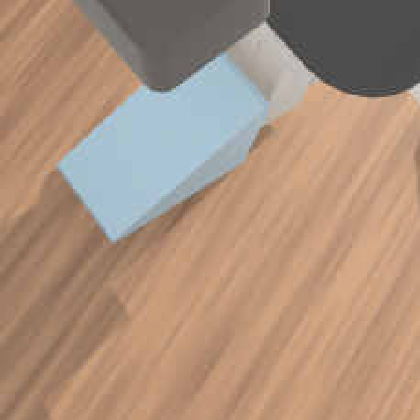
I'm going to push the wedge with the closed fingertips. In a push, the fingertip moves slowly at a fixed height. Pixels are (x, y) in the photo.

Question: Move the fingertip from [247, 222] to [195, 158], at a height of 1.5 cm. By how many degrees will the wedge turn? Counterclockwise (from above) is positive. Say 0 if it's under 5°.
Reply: 0
